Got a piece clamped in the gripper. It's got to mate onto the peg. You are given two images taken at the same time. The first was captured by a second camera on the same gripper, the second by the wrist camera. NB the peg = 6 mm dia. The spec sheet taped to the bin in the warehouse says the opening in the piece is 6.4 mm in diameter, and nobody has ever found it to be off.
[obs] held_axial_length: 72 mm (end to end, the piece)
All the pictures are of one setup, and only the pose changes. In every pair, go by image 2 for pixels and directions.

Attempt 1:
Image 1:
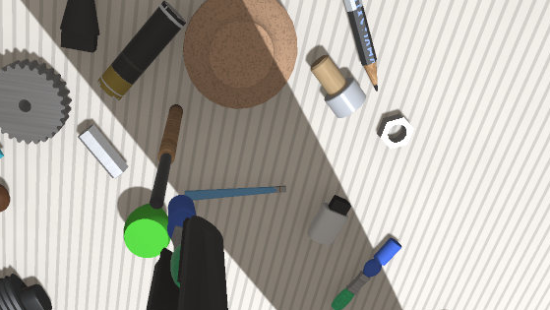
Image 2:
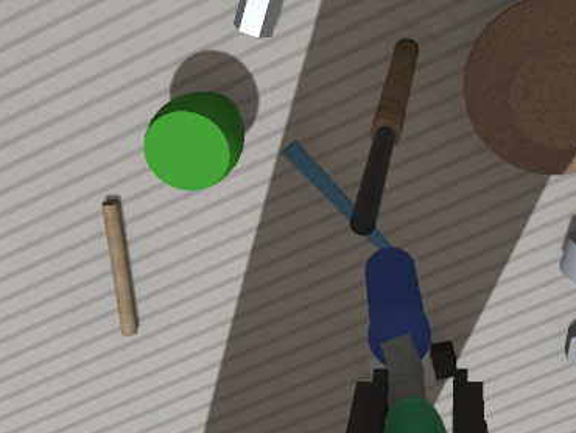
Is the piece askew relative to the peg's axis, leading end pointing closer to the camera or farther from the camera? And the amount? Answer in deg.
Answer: 2.2° farther
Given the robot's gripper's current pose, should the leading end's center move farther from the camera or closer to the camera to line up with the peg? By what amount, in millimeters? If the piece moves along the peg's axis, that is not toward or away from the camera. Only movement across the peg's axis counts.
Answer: 7.2 mm closer
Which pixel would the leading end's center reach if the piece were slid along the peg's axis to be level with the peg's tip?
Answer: [391, 261]

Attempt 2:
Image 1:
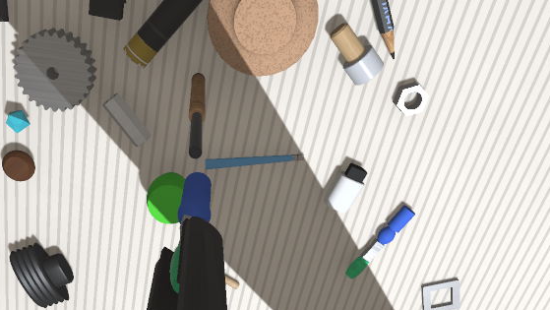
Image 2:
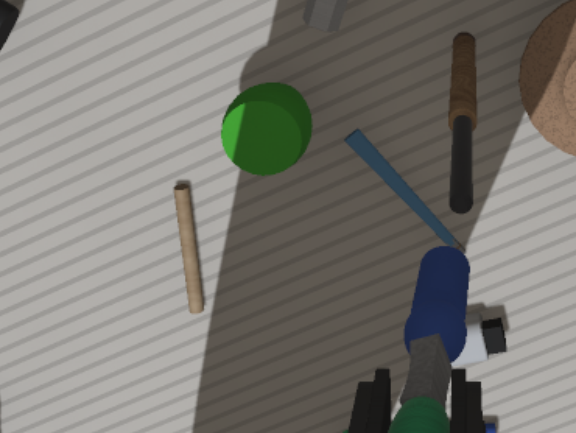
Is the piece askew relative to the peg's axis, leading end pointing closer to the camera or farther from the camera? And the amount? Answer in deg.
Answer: 0.8° farther
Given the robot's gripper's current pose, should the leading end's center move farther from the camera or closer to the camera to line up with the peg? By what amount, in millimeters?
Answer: 4.1 mm closer
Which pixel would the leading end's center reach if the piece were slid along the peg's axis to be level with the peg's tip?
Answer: [447, 219]

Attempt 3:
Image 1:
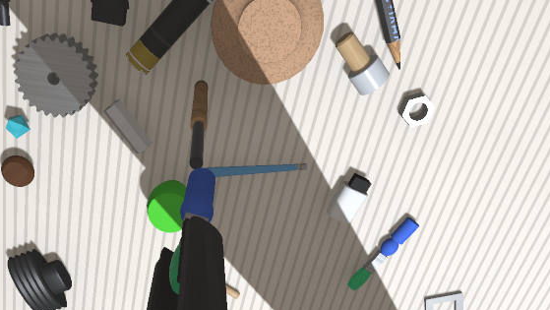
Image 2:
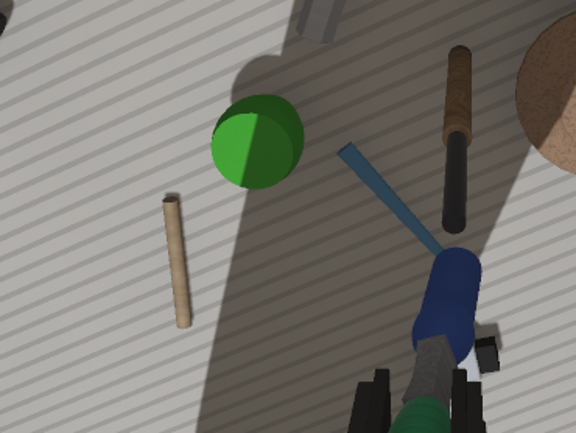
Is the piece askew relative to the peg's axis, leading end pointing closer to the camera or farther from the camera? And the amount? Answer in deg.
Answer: 0.3° farther
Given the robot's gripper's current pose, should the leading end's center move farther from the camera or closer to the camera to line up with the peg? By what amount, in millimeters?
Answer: 2.7 mm closer
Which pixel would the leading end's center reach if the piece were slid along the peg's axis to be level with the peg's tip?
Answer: [458, 235]
